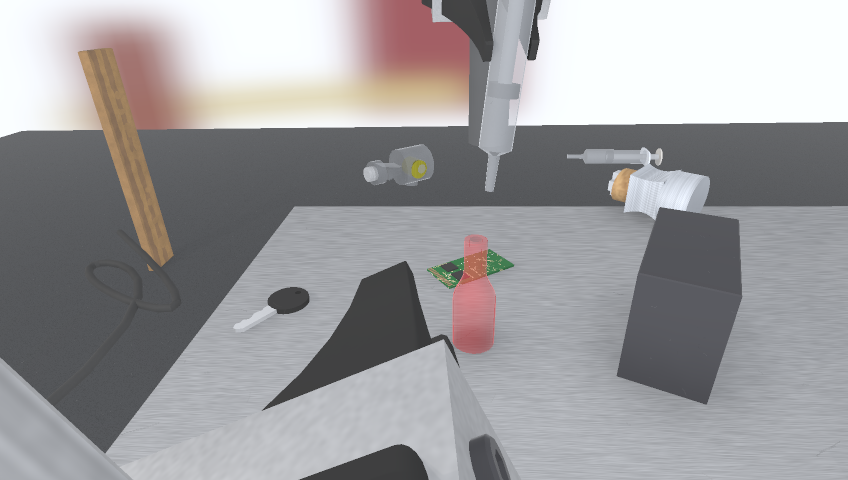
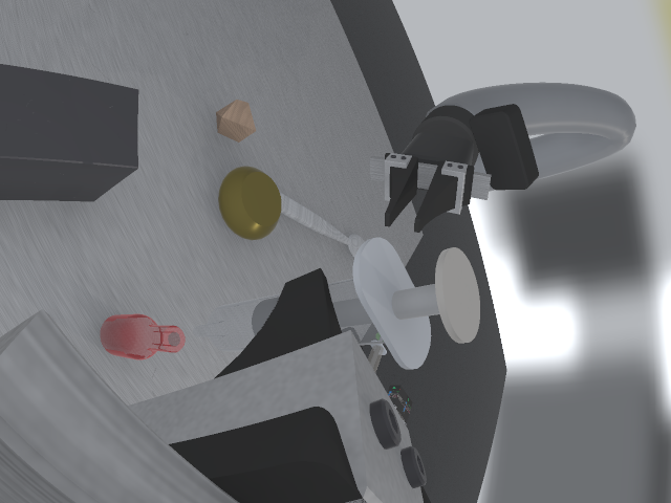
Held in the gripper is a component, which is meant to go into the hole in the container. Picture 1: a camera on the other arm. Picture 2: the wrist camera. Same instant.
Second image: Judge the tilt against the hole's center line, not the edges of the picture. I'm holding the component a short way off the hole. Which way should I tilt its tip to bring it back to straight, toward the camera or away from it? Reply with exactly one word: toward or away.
toward
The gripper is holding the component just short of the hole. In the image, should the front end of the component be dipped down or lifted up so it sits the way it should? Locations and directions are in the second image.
up
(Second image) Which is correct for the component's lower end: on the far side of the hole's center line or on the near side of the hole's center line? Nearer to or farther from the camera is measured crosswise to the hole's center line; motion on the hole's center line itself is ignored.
Near side
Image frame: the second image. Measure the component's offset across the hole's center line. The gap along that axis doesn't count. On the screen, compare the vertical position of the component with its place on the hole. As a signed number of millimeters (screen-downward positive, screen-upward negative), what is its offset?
-3.5 mm
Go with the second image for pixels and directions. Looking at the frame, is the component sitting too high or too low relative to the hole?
Too high
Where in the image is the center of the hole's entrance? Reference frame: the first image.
(476, 239)
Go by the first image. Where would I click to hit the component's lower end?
(489, 190)
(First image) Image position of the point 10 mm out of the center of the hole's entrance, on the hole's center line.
(476, 221)
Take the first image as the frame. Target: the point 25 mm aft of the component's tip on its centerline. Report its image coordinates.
(496, 139)
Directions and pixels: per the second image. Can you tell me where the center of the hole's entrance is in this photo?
(174, 339)
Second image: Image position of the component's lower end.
(197, 331)
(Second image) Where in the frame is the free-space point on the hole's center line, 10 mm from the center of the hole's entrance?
(186, 339)
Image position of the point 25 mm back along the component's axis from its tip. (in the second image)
(233, 327)
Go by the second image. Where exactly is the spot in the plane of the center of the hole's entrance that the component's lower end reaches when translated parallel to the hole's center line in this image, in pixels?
(164, 330)
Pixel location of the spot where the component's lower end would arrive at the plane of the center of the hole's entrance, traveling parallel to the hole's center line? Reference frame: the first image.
(487, 237)
